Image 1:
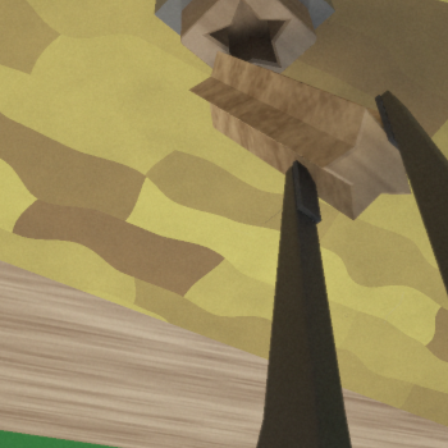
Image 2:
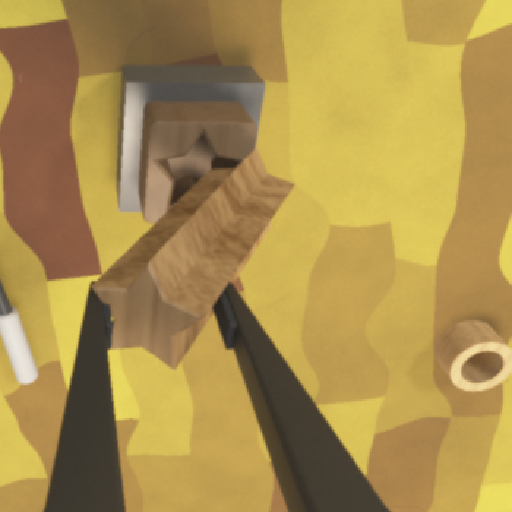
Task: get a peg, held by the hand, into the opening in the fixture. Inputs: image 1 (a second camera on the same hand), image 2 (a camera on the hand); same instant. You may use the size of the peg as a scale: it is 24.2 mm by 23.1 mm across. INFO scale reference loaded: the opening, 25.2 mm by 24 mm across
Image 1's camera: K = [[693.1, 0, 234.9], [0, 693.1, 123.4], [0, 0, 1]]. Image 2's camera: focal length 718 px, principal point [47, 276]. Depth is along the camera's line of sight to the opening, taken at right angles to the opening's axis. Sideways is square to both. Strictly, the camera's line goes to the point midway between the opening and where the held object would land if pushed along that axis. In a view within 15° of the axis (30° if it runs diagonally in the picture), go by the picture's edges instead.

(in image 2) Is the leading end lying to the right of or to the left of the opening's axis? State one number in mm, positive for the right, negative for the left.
12
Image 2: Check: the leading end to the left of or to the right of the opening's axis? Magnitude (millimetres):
12 mm right
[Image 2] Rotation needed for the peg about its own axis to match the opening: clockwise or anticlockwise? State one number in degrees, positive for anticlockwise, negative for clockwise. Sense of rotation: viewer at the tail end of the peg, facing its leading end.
0
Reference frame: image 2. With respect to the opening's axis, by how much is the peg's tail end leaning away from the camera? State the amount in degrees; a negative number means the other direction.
-16
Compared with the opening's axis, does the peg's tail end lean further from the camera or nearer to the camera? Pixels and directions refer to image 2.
nearer
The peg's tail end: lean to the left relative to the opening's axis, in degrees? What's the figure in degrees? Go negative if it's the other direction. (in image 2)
22
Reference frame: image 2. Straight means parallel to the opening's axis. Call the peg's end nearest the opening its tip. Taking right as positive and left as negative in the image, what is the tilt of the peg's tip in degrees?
22°
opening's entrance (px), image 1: [249, 40]
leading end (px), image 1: [226, 88]
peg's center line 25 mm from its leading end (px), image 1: [260, 106]
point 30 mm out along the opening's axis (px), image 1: [256, 88]
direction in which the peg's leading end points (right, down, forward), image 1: [-0.39, -0.24, 0.89]
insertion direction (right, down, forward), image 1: [-0.05, -0.56, 0.83]
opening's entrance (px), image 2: [198, 175]
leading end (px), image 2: [250, 188]
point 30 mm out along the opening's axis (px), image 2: [215, 218]
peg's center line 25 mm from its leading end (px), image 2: [225, 219]
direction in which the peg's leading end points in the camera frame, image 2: [0.48, -0.41, 0.77]
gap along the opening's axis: 13 mm
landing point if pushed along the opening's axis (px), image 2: [241, 171]
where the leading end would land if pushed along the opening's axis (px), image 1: [224, 68]
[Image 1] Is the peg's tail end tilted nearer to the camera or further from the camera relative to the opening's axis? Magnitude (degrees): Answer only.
16 degrees nearer
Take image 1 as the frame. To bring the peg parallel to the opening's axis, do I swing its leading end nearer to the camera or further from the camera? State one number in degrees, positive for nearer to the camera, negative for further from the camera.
16
